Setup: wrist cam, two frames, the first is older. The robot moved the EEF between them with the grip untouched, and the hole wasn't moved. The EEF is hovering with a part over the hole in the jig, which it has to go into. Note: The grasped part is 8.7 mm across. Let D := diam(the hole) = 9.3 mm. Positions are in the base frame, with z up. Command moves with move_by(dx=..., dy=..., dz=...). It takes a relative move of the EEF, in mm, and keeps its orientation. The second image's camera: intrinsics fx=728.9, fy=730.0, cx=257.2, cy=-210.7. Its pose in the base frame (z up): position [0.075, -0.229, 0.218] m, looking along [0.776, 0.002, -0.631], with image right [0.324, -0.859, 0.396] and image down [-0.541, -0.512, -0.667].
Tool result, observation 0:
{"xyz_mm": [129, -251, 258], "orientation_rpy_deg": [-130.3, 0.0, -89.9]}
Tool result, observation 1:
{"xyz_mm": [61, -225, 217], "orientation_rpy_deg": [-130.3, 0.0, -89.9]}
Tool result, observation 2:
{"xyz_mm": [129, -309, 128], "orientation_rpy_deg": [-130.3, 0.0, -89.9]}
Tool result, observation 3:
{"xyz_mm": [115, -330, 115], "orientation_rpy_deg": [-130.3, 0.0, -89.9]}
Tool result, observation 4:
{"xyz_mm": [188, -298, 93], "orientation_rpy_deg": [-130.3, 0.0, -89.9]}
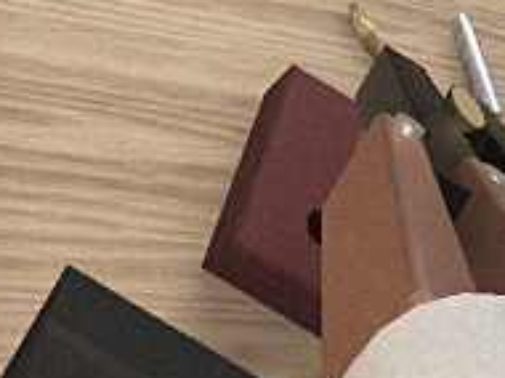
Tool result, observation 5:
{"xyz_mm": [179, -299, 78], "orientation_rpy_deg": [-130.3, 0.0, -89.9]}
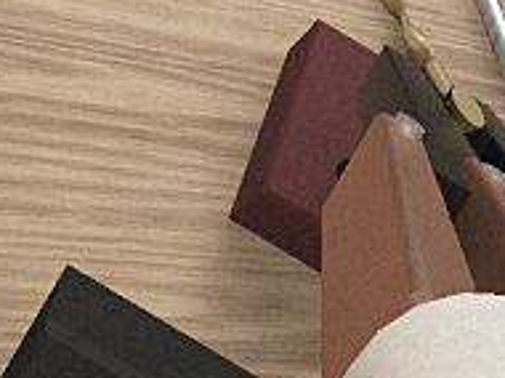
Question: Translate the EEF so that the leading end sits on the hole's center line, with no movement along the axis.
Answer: move_by(dx=-6, dy=-1, dz=0)

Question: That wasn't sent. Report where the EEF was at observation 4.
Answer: [188, -298, 93]

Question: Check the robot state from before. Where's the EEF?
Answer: [179, -299, 78]
